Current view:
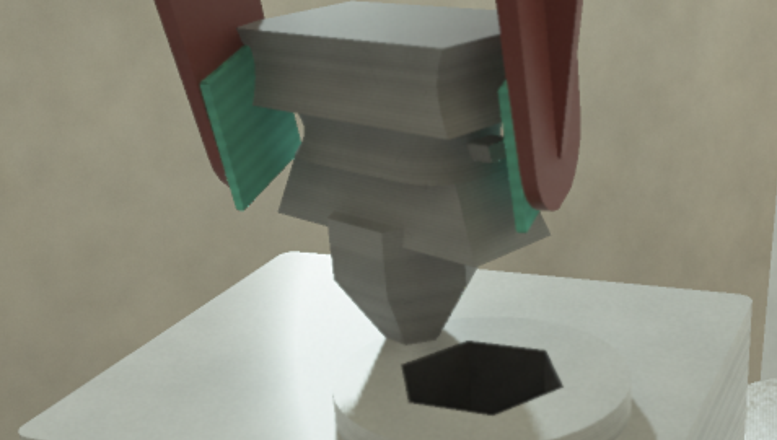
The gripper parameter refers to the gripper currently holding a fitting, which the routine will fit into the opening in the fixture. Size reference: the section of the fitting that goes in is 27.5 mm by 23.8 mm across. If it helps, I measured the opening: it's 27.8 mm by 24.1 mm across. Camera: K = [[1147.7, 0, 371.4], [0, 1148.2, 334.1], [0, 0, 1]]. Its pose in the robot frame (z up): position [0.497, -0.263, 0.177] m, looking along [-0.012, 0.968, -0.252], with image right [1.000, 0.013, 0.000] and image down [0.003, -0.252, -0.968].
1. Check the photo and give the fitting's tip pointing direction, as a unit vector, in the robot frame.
[0.08, 0.16, -0.98]
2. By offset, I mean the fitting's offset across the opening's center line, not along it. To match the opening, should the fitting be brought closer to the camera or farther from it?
Closer
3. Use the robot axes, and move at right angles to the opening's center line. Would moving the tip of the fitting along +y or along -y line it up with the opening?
-y
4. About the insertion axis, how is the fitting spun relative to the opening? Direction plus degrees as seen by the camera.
CW 21°
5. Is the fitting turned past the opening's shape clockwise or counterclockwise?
clockwise
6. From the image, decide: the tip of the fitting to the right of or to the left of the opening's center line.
left
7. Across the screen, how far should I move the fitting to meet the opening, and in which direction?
10.7 mm to the right
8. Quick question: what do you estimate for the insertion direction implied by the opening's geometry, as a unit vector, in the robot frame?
[0.08, 0.16, -0.98]
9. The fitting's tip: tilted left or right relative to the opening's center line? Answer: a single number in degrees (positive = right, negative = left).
0
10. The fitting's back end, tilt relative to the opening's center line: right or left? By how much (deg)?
0°
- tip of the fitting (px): (414, 332)
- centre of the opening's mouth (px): (479, 375)
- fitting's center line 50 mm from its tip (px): (393, 52)
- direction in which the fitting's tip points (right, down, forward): [0.08, 0.91, 0.40]
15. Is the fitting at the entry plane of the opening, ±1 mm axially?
yes
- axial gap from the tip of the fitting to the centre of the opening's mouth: 0.2 mm
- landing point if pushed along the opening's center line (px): (414, 333)
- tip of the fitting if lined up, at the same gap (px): (479, 374)
